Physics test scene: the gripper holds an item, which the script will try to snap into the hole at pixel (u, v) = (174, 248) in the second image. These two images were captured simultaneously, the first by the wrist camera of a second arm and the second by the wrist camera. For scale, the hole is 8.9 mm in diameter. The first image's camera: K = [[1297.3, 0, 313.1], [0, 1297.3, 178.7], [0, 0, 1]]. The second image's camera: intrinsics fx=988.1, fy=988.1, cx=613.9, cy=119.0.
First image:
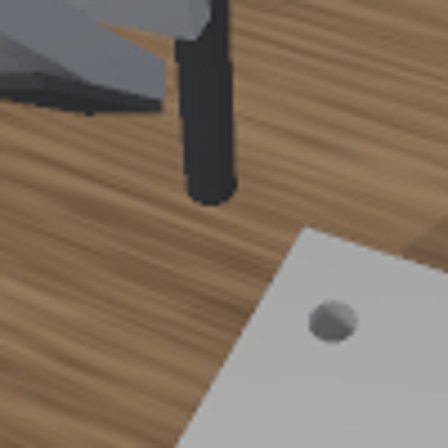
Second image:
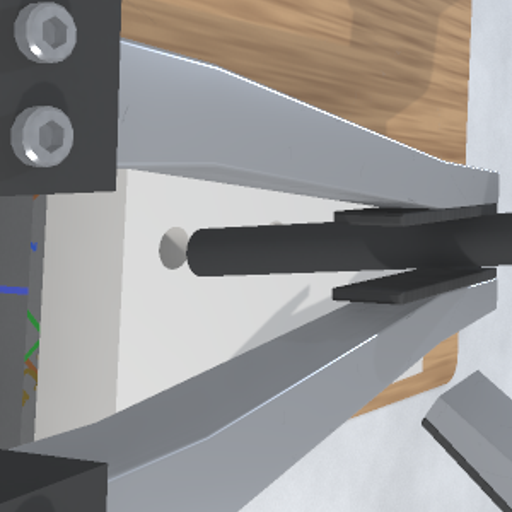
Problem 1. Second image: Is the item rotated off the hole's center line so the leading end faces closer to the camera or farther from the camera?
Closer

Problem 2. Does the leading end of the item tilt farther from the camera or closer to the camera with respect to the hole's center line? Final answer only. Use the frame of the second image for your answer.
Closer

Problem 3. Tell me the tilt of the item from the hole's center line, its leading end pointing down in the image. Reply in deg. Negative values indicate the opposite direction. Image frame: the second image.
+5

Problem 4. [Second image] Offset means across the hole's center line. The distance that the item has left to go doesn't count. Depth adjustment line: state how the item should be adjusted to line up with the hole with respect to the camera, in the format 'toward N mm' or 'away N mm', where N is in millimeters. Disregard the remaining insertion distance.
away 22.4 mm

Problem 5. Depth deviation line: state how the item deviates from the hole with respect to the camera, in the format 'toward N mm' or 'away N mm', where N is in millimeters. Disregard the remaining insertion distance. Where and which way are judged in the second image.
toward 22.4 mm
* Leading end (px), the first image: (211, 187)
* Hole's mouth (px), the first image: (332, 321)
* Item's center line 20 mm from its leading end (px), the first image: (206, 101)
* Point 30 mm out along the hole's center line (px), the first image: (325, 216)
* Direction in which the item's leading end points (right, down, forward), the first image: [-0.02, 0.69, 0.72]
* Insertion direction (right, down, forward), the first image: [0.05, 0.65, 0.76]
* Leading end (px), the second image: (202, 252)
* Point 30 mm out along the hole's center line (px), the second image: (298, 254)
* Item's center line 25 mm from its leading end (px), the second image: (326, 247)
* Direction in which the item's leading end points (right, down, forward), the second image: [-0.96, 0.07, 0.25]
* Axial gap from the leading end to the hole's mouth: 25.5 mm
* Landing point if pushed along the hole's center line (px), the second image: (89, 246)
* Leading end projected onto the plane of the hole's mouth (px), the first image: (226, 276)
